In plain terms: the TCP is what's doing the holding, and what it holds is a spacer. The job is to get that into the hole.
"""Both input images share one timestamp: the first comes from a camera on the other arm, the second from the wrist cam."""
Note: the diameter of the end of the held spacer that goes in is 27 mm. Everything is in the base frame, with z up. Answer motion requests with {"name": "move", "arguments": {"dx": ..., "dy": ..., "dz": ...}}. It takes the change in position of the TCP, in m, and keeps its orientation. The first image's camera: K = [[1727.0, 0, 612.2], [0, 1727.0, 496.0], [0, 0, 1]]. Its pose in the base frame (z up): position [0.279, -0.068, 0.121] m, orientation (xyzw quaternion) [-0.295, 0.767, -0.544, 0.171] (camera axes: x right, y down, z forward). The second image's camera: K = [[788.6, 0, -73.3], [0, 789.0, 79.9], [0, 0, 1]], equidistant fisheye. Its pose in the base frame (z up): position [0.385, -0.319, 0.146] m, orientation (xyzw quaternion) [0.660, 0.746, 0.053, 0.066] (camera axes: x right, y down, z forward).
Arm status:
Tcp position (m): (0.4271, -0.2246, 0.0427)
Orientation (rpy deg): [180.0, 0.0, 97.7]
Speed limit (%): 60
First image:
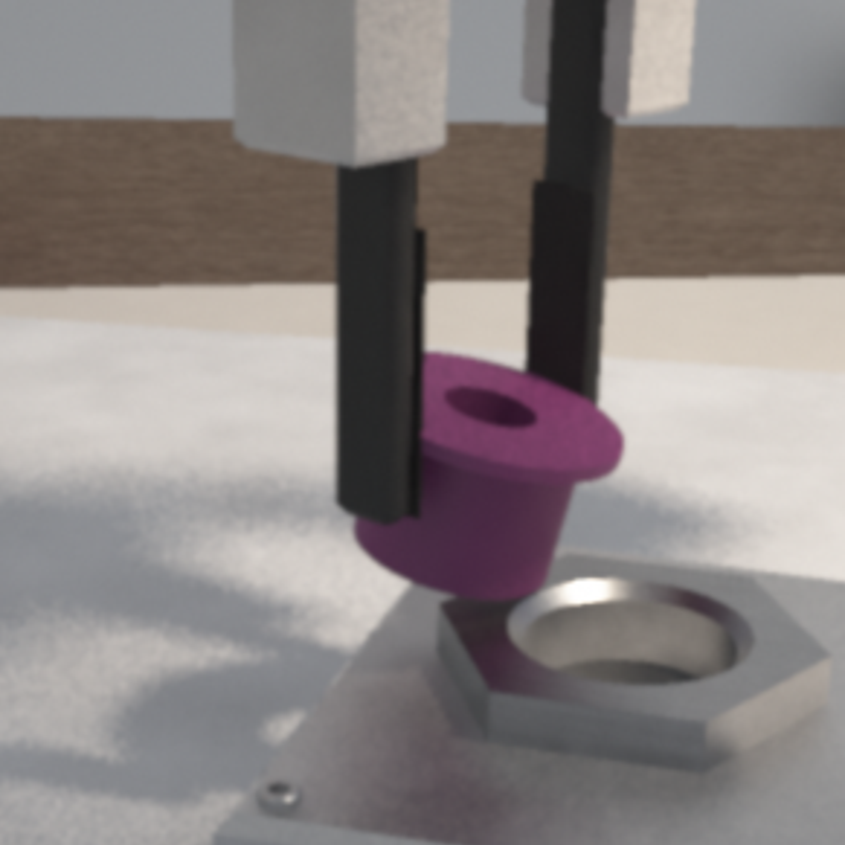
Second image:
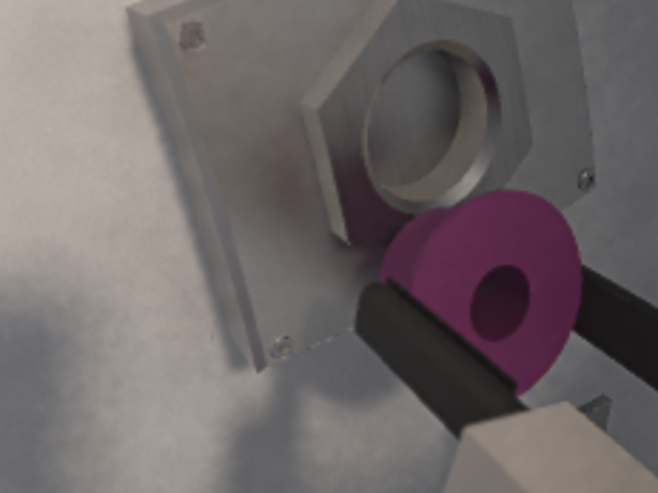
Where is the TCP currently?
(0.4271, -0.2246, 0.0427)
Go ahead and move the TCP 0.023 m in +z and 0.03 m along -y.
{"name": "move", "arguments": {"dx": 0.0000, "dy": -0.0300, "dz": 0.0230}}
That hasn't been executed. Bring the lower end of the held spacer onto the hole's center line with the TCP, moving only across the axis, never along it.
{"name": "move", "arguments": {"dx": -0.0264, "dy": -0.0064, "dz": 0.0000}}
